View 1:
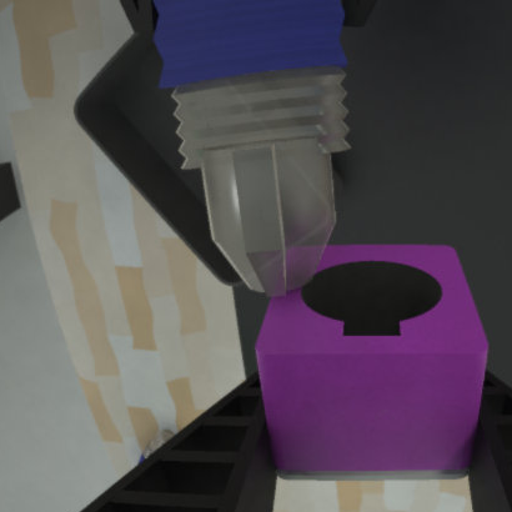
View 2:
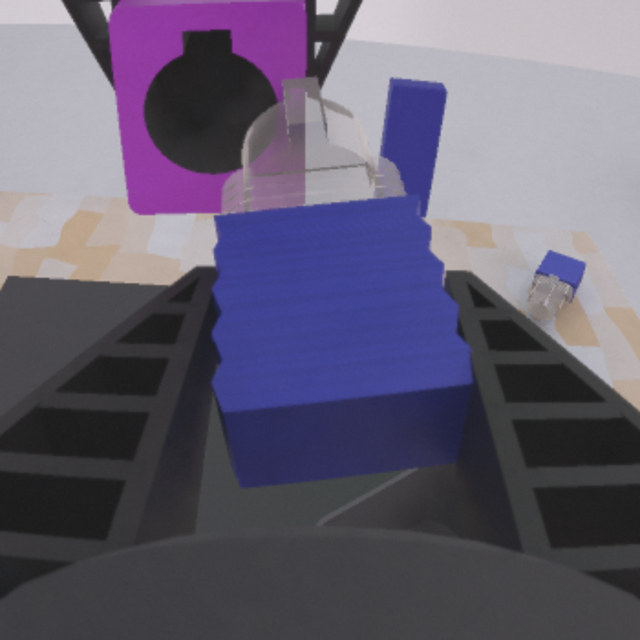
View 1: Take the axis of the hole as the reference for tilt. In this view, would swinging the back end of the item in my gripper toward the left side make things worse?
Yes

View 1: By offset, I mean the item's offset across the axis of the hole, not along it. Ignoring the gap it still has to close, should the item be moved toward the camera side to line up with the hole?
Yes

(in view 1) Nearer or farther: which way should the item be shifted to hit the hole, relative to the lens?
Nearer

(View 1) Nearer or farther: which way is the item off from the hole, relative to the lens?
Farther

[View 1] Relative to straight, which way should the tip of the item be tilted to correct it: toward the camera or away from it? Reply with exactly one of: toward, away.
away

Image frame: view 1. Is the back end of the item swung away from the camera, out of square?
Yes

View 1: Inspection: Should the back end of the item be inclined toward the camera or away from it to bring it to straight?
The back end should be inclined 5° toward the camera.

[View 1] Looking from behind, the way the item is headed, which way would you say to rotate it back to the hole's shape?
Clockwise.

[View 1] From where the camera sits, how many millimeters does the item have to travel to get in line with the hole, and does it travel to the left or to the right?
18 mm, to the right

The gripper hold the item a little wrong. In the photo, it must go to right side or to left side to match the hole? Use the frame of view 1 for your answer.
Right side

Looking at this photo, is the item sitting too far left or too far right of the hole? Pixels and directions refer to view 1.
It's sitting too far left.
